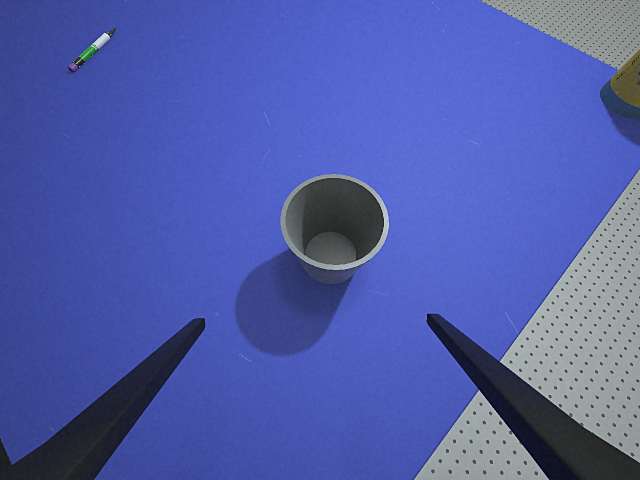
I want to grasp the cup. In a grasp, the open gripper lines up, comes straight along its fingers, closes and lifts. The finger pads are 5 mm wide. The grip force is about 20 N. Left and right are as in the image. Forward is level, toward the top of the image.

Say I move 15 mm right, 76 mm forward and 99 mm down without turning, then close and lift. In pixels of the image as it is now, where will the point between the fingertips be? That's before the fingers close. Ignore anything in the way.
(335, 246)

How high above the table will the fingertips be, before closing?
40 mm

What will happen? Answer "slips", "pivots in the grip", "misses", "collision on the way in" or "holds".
holds
